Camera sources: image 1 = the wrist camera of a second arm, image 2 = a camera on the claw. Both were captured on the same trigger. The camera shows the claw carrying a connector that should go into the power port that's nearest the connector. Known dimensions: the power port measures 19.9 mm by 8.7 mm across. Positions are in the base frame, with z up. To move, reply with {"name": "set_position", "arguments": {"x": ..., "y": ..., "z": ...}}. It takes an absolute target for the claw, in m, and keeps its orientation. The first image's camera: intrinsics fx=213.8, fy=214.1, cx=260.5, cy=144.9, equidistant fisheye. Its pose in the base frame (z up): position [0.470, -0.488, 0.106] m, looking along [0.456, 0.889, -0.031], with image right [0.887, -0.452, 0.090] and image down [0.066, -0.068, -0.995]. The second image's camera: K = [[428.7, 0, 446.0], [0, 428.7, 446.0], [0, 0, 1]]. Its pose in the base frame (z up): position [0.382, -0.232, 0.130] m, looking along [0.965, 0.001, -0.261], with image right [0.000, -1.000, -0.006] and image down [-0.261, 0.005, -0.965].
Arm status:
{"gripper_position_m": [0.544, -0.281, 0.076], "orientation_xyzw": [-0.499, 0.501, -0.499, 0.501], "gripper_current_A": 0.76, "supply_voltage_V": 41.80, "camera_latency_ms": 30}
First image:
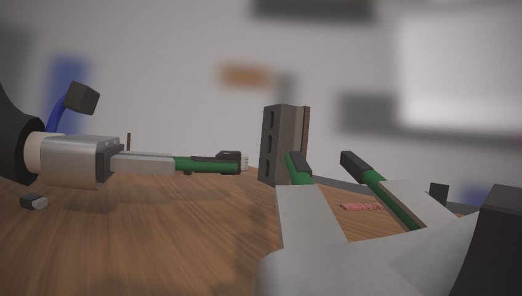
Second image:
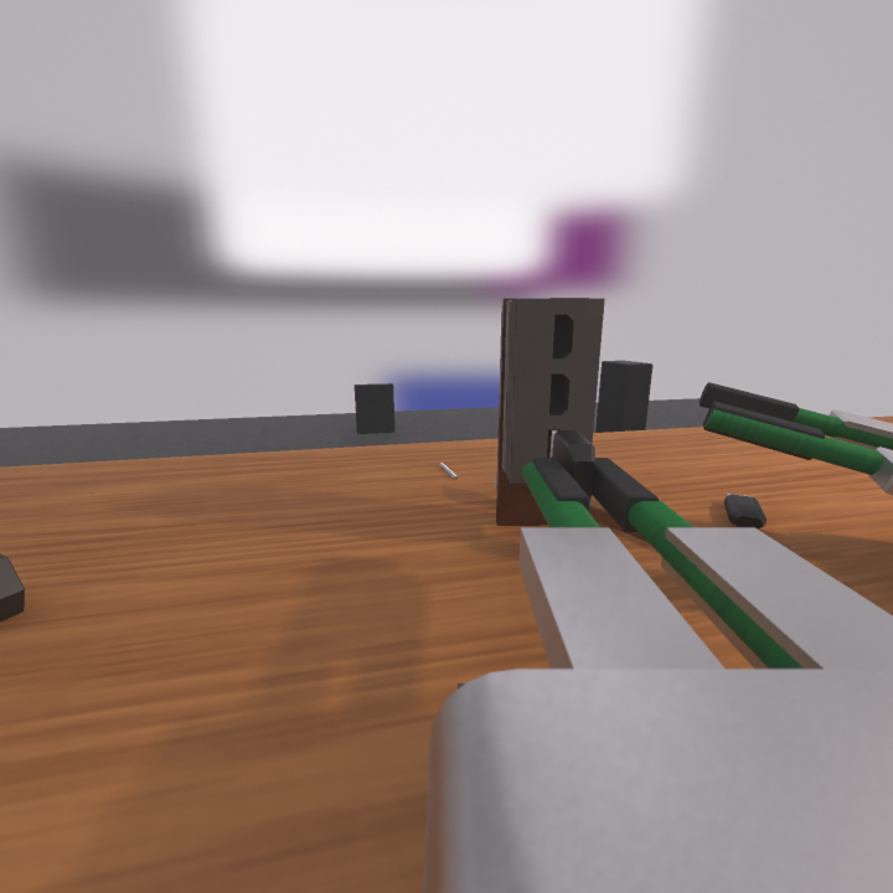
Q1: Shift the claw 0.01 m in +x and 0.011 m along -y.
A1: {"name": "set_position", "arguments": {"x": 0.554, "y": -0.292, "z": 0.076}}
